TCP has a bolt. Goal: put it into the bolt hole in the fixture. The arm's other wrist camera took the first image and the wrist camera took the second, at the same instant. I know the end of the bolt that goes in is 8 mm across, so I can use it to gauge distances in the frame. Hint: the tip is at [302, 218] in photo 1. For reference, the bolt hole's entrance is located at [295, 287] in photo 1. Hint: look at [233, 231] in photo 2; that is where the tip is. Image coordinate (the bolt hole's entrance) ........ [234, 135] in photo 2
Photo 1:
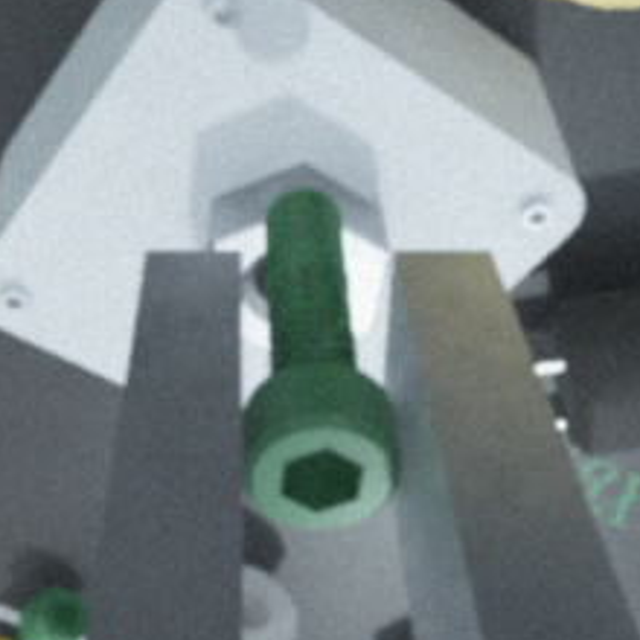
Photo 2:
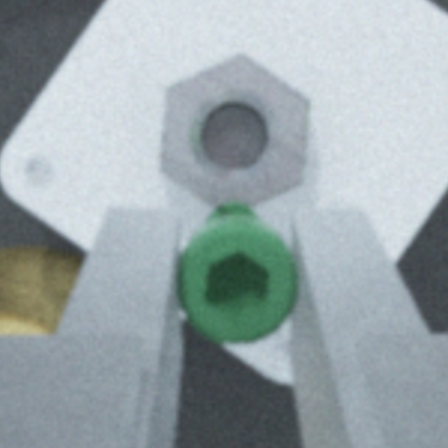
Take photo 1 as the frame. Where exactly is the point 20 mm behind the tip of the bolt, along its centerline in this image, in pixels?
[311, 337]
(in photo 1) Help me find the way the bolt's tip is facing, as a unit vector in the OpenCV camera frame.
[0.00, -0.64, 0.77]
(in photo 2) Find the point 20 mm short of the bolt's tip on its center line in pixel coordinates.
[235, 256]
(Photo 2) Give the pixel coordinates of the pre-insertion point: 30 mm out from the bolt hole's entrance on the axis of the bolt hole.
[236, 129]
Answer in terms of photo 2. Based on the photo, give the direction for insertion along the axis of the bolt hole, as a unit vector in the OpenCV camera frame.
[0.01, 0.03, 1.00]
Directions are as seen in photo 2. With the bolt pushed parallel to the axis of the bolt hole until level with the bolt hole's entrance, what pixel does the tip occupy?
[233, 229]
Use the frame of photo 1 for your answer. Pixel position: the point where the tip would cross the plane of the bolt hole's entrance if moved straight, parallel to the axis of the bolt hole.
[301, 194]
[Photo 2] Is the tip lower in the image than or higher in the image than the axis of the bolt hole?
lower
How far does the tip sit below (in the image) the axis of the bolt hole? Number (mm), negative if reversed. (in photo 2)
12.7
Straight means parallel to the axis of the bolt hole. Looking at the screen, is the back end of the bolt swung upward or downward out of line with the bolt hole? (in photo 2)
downward
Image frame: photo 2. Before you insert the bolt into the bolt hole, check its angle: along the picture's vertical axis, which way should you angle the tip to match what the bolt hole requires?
Down
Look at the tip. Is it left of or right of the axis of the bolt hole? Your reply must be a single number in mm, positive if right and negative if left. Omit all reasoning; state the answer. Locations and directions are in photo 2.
-0.2
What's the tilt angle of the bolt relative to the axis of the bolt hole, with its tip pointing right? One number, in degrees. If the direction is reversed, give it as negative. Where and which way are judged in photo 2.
0
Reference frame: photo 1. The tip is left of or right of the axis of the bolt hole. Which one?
right
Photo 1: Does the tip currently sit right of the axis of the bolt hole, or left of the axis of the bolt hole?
right
